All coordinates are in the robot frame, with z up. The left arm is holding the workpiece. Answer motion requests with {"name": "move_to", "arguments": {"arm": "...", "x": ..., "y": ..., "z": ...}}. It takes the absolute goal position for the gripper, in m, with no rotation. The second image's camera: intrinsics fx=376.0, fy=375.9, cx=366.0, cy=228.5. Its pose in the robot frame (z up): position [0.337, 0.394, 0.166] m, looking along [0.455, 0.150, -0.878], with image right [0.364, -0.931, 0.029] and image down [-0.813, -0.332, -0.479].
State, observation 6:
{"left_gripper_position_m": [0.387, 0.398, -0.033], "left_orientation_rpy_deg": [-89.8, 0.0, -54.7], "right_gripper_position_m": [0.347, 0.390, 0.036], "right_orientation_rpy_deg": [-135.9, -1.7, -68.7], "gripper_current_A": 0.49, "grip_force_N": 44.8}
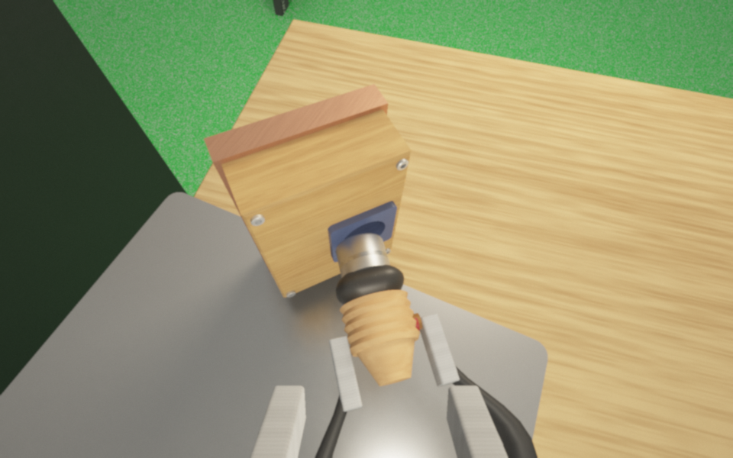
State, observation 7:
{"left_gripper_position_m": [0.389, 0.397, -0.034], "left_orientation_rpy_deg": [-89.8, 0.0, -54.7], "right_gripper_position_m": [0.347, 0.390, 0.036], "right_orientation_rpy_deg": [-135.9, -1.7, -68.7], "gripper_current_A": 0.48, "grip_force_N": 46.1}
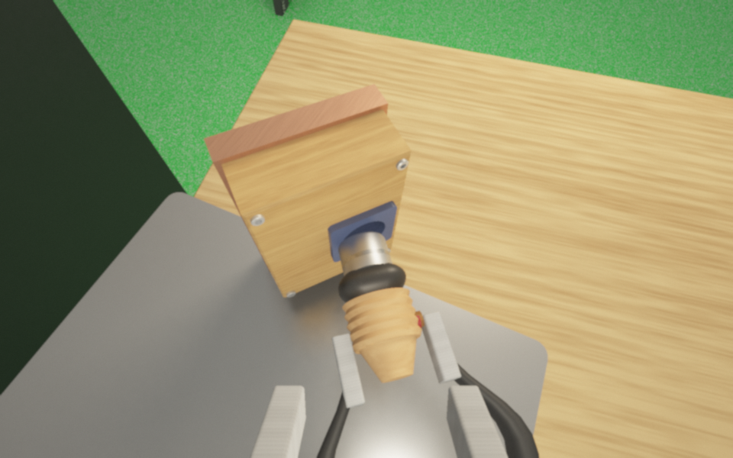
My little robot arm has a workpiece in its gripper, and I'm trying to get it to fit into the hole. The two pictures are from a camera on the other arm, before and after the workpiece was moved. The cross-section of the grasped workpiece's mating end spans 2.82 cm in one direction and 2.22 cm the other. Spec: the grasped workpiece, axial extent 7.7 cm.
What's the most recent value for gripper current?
0.48 A
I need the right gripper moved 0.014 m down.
{"name": "move_to", "arguments": {"arm": "right", "x": 0.347, "y": 0.390, "z": 0.022}}
